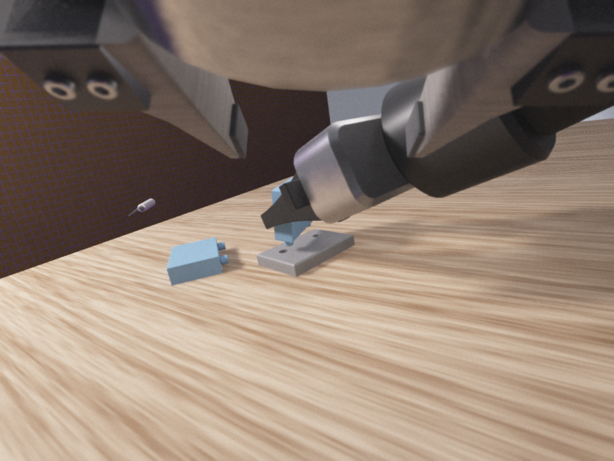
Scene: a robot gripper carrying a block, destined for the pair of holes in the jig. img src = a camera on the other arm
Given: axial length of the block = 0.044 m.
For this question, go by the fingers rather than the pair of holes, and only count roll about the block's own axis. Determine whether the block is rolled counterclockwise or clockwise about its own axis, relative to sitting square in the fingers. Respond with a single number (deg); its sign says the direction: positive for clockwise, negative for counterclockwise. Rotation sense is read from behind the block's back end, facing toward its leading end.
-24
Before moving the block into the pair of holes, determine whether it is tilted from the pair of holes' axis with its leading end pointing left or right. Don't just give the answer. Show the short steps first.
Leading end at (298, 234)
10 mm back along its center line: (297, 223)
If it were straight, that would be at (296, 222)
The difference has a component of 1.4 px right
At about 1.28 px/mm, that's 1.4 / 1.28 = 1.1 mm
Its back end leans asin(1.1 / 10) = 6° that way, so its leading end points left
So: left
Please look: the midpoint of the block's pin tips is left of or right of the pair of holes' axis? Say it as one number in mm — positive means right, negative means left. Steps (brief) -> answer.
Leading end at (298, 234), pair of holes at (300, 243)
Gap along the axis ≈ 6.6 mm
Pushed straight in, it lands at (299, 242)
Its miss has a component of 1.0 px left
Scale that way ≈ 1.26 px/mm
Offset = 1.0 / 1.26 = 0.8 mm
So: -0.8
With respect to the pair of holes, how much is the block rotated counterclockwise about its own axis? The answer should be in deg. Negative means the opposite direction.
24
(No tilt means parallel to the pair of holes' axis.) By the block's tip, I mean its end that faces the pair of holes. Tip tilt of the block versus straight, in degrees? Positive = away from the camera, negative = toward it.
+7°
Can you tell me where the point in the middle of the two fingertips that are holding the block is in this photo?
(293, 211)
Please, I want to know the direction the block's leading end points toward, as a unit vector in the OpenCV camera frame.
[0.03, 0.91, 0.41]
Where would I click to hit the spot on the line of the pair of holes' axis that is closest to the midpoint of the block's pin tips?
(299, 235)
